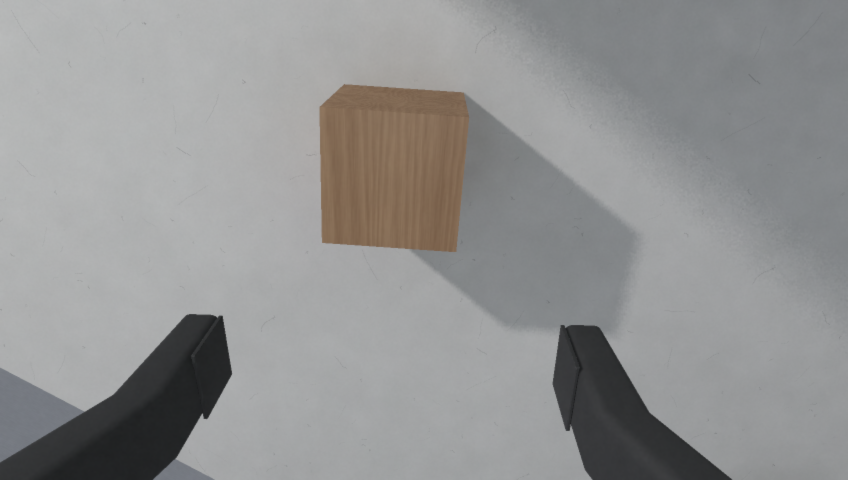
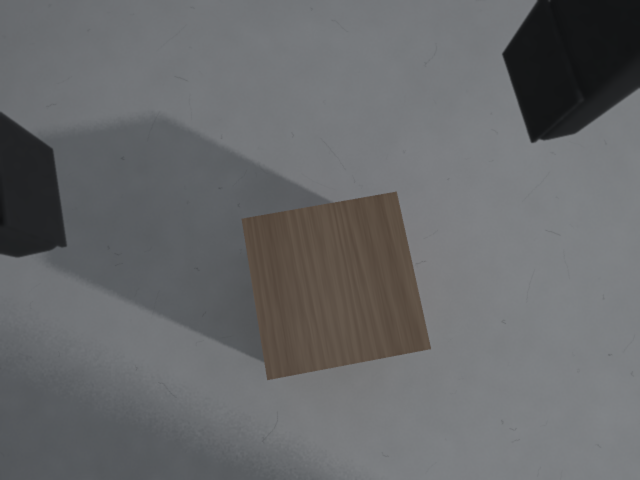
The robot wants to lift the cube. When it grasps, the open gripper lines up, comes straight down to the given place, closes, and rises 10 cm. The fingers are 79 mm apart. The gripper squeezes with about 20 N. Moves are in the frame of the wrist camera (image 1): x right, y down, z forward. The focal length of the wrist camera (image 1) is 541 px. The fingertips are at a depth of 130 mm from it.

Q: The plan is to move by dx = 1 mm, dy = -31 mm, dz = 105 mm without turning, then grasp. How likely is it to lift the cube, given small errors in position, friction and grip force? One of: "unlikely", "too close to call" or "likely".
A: unlikely

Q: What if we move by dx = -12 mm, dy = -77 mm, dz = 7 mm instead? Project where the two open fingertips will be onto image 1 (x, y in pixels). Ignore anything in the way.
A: (190, 39) and (500, 45)

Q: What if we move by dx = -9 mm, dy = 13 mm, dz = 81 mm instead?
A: (280, 338) and (482, 344)
